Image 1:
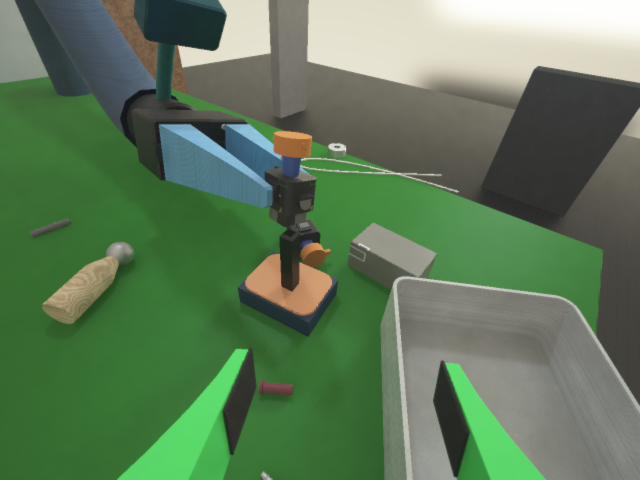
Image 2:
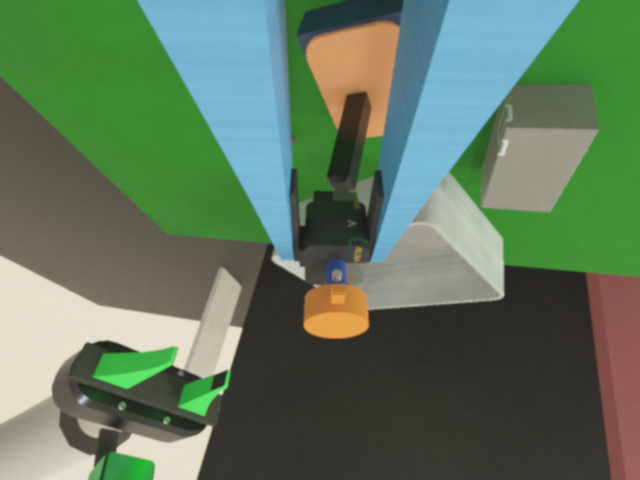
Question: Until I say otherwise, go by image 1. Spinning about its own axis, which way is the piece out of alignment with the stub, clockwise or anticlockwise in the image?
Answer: It's out clockwise.
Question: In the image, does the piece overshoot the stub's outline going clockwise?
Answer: Yes.
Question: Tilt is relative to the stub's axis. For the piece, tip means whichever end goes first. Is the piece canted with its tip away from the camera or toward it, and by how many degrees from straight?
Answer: Tip toward the camera, 12.7°
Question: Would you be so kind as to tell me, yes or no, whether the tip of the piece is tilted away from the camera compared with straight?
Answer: No
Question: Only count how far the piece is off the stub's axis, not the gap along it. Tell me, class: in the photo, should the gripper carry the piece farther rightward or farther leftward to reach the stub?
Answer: It should carry it farther rightward.
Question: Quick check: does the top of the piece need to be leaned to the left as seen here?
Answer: Yes.
